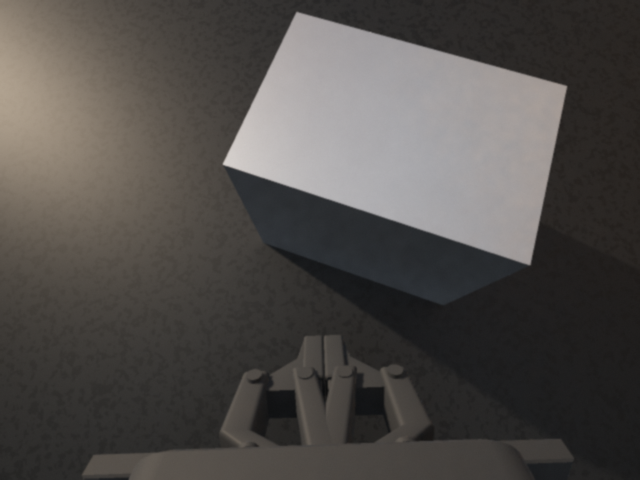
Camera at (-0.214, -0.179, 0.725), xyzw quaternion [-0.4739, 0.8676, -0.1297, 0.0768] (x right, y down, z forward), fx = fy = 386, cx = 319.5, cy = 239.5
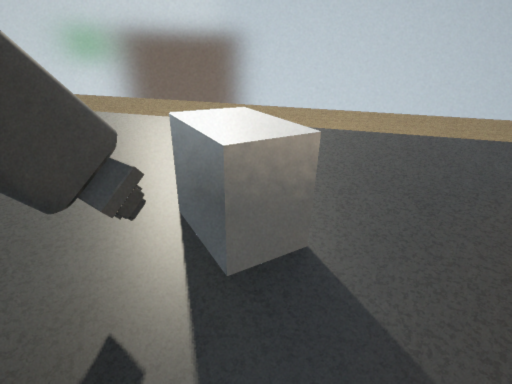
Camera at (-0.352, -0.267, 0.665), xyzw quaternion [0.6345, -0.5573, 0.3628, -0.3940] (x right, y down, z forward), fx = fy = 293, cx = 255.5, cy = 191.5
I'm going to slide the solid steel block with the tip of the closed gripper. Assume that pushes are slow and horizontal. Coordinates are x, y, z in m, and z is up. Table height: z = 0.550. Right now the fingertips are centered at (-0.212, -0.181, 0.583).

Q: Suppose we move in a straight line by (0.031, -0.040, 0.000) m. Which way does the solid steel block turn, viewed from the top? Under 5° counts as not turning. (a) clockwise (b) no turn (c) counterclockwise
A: b
